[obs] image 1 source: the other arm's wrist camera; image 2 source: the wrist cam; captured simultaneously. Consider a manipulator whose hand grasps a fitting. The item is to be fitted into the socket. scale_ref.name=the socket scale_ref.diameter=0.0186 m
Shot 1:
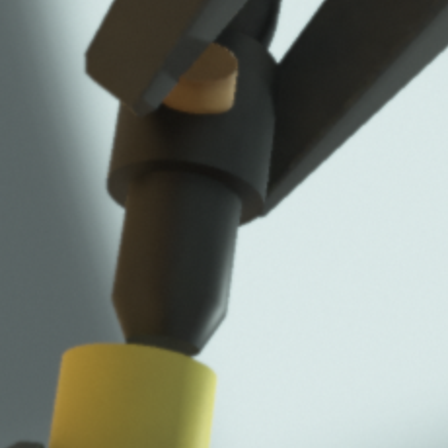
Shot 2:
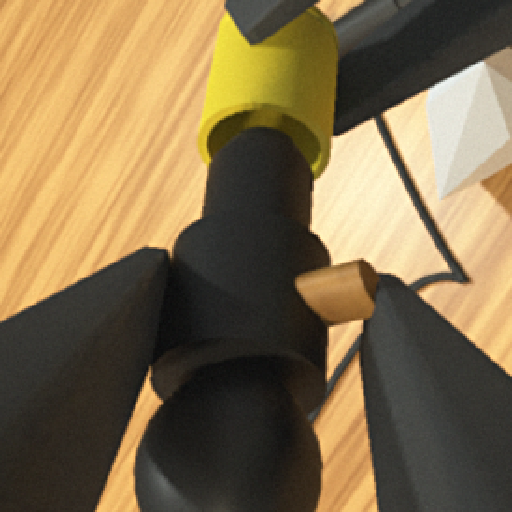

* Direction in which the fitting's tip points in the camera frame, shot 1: [-0.13, 0.97, -0.21]
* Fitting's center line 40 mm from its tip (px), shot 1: (201, 84)
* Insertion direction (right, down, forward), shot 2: [0.04, -0.78, 0.63]
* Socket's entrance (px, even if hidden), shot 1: (140, 369)
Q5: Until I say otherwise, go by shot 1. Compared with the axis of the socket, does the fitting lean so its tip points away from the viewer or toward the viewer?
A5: Away
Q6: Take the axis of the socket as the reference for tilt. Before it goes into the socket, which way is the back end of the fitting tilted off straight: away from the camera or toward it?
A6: The back end is tilted 2° toward the camera.
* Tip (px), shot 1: (163, 347)
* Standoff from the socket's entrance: 3.0 mm
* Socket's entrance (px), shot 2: (264, 150)
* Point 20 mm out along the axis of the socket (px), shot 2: (250, 249)
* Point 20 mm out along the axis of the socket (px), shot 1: (158, 236)
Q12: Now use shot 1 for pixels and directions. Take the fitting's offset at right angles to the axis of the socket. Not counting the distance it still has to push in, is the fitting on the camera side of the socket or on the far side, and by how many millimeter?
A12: On the camera side, 2.0 mm.
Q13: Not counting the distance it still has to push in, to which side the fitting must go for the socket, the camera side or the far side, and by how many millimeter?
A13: To the far side, 2.0 mm.
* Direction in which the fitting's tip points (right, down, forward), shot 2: [0.02, -0.76, 0.65]
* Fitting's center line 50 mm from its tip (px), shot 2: (233, 439)
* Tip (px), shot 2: (263, 150)
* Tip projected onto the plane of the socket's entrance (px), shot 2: (265, 136)
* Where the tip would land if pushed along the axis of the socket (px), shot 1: (160, 368)
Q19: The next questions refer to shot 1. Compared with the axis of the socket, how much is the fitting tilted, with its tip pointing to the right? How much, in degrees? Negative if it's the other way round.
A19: -1
